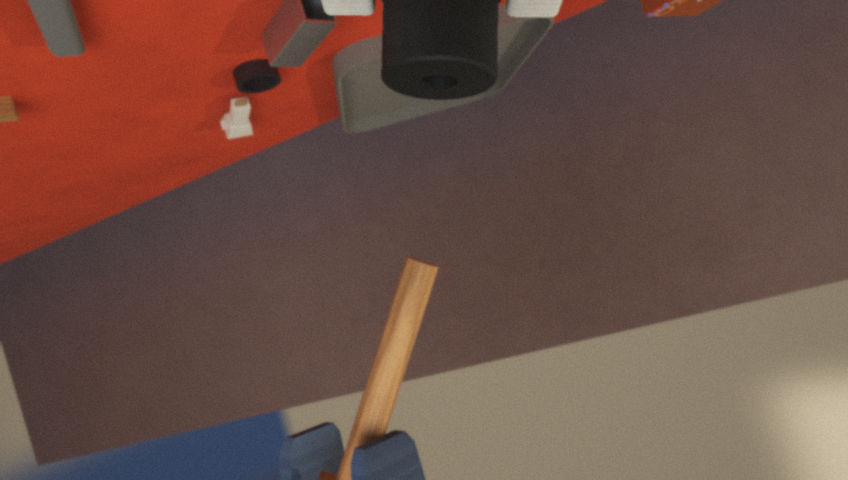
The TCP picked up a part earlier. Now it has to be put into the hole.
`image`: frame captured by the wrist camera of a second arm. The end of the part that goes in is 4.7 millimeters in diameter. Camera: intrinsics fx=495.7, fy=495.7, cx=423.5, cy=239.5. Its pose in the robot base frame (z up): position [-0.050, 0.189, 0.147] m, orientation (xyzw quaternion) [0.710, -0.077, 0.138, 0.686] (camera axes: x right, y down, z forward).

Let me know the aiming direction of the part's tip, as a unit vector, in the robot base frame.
[0.57, 0.10, -0.82]

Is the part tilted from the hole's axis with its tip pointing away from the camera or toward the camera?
Toward

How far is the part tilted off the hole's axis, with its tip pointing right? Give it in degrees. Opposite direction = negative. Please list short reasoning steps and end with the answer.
Tip at [422, 261]
20 mm back along its center line: [379, 395]
If it were straight, that would be at [419, 406]
The difference has a component of 40.3 px left
At about 7.12 px/mm, that's 40.3 / 7.12 = 5.7 mm
Its tail end leans asin(5.7 / 20) = 17° that way, so its tip points right
So: 17

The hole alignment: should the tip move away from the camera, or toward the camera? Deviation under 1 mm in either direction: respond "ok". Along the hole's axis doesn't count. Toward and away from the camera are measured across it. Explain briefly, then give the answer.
Tip at [422, 261], hole at [438, 82]
Gap along the axis ≈ 28.1 mm
Pushed straight in, it lands at [426, 64]
Its miss has a component of 17.0 px toward the camera
Scale that way ≈ 2.52 px/mm
Offset = 17.0 / 2.52 = 6.7 mm
So: Away

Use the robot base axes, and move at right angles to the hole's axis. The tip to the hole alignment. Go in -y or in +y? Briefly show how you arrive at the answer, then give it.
Move right ≈ 1.9 mm, along [0.94, 0.09, 0.32]
Move away from the camera ≈ 6.8 mm, along [0.09, -1.00, 0.02]
y: 1.9 × 0.09 + 6.8 × -1.0 = -6.6 mm
So: -y

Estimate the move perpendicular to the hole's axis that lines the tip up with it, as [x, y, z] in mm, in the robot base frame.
[2.4, -6.6, 0.8]

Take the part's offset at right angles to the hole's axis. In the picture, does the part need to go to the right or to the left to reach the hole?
It needs to go to the right.

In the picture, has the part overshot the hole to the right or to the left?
It has overshot to the left.
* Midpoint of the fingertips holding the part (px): [343, 434]
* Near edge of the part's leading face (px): [421, 263]
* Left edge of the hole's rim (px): [420, 81]
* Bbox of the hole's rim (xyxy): [420, 75, 457, 88]
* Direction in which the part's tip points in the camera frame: [0.30, -0.95, -0.03]
